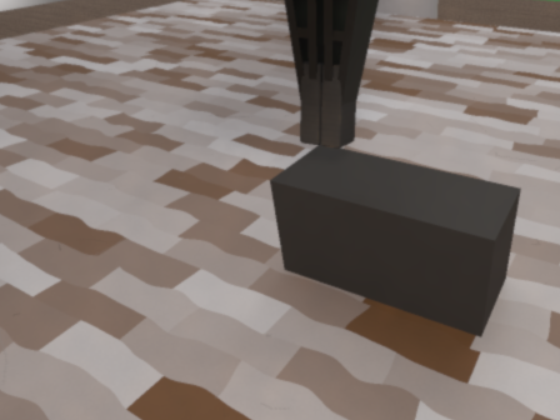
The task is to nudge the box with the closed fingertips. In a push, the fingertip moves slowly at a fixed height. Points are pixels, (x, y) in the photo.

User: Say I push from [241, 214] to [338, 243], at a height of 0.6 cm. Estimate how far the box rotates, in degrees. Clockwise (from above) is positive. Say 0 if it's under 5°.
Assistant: 0

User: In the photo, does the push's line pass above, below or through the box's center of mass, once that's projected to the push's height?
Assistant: Through it

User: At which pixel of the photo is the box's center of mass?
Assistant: [394, 232]

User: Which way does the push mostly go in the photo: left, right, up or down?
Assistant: right
